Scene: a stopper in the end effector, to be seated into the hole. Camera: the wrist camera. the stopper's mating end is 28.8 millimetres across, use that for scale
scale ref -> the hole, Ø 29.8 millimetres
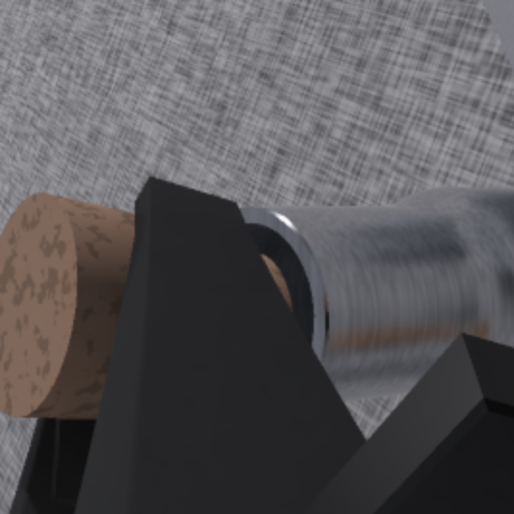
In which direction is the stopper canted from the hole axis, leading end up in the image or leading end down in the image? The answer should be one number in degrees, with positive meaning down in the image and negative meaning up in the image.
9
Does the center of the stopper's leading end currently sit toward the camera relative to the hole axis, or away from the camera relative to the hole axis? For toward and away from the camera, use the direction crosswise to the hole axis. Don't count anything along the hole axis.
toward
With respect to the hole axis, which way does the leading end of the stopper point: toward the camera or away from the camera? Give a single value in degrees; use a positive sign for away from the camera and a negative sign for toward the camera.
-4
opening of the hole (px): (253, 308)
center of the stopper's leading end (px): (244, 327)
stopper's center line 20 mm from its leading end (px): (134, 314)
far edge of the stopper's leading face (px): (200, 331)
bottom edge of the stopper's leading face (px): (242, 407)
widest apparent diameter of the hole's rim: 174 px
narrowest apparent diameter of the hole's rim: 113 px
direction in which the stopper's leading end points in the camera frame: [0.87, 0.21, 0.45]
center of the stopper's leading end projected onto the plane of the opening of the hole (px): (315, 321)
